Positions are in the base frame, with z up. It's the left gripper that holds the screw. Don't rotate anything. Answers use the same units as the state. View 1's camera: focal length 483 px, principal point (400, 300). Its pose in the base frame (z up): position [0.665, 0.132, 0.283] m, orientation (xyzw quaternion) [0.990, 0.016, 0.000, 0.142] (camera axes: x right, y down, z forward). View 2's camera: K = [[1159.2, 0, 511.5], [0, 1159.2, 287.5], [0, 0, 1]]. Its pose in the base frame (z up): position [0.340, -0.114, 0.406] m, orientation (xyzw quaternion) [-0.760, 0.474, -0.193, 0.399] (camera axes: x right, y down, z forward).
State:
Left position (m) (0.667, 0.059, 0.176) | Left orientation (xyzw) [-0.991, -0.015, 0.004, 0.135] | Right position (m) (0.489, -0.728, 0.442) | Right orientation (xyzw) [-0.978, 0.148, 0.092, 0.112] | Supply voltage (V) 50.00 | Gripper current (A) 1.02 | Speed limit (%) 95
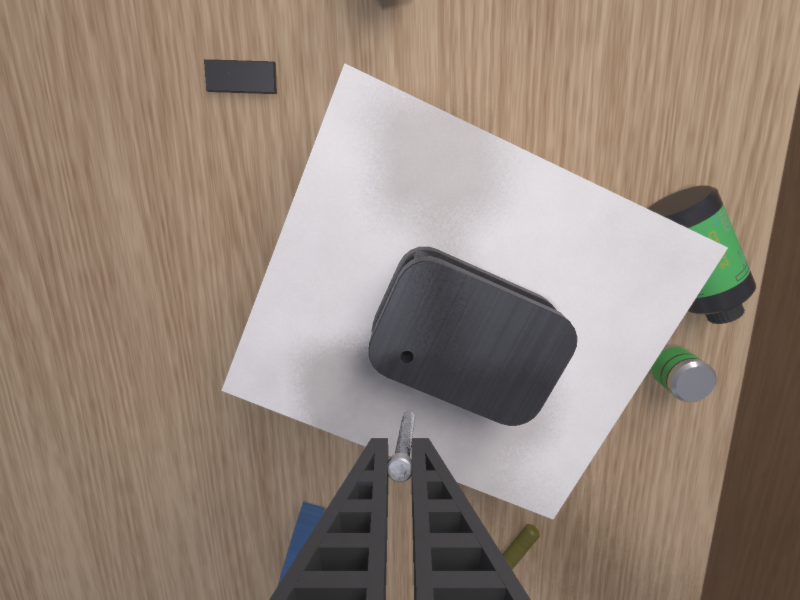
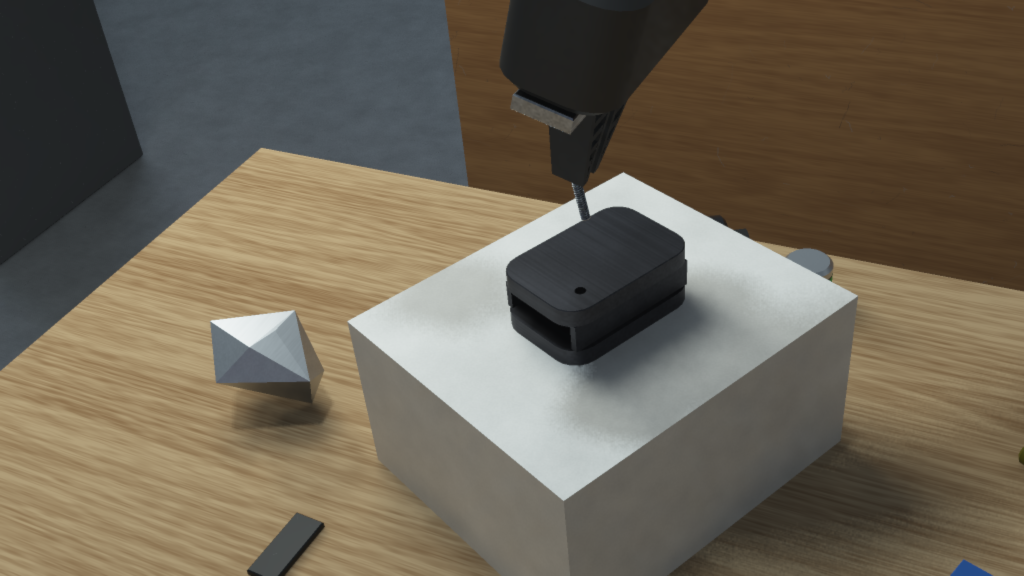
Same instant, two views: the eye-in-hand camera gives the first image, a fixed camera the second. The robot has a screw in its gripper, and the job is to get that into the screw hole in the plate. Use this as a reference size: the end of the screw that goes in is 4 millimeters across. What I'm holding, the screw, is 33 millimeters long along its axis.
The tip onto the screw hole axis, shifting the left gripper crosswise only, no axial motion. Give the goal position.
(0.667, 0.063, 0.176)
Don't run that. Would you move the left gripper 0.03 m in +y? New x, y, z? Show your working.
Now at (0.667, 0.059, 0.176)
Move by (0.000, 0.030, 0.000)
x: 0.667 + 0.000 = 0.667
y: 0.059 + 0.030 = 0.089
z: 0.176 + 0.000 = 0.176
Final answer: (0.667, 0.089, 0.176)
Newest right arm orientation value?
[-0.978, 0.148, 0.092, 0.112]
